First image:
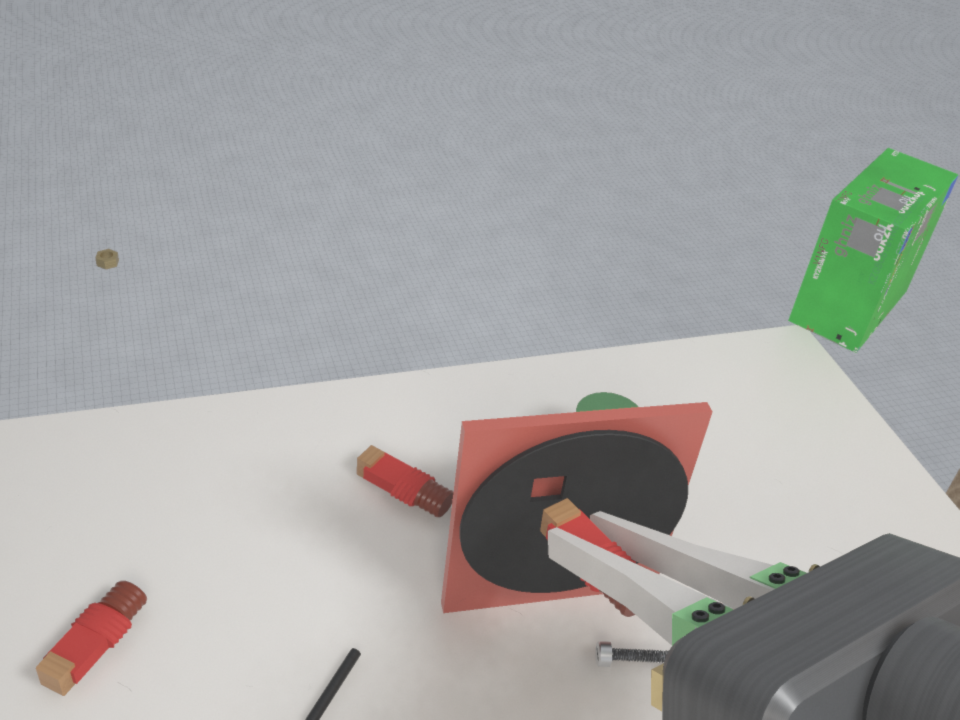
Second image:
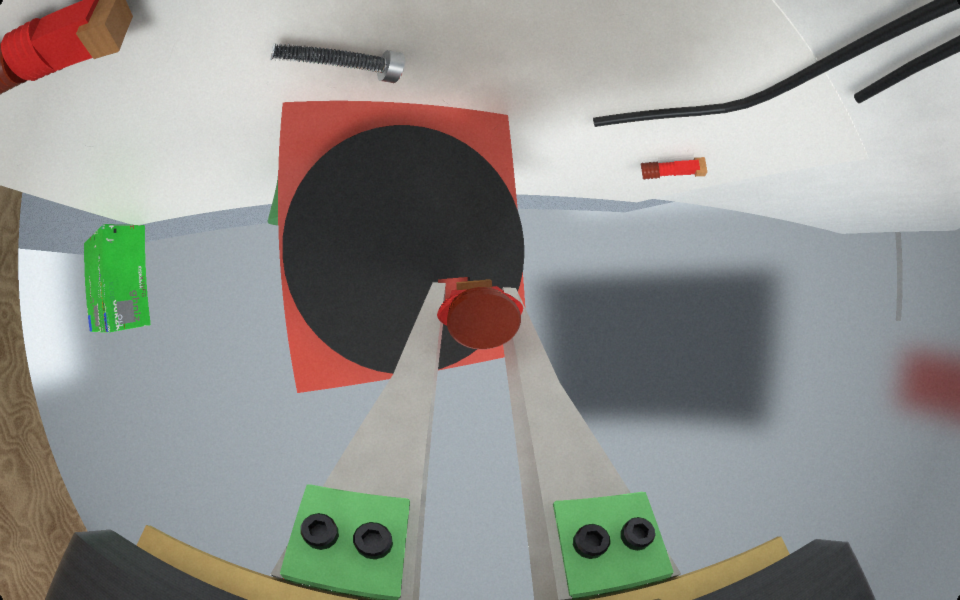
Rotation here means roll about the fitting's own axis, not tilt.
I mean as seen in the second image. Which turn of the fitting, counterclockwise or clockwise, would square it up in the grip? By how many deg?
9° clockwise

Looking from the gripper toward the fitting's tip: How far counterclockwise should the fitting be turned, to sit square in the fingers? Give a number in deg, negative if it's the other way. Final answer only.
-9

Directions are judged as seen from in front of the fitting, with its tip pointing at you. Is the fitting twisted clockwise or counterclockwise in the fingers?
Clockwise

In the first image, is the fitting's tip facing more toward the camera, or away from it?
Away

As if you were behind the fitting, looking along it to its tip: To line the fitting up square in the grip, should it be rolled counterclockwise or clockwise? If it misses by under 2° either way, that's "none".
Clockwise
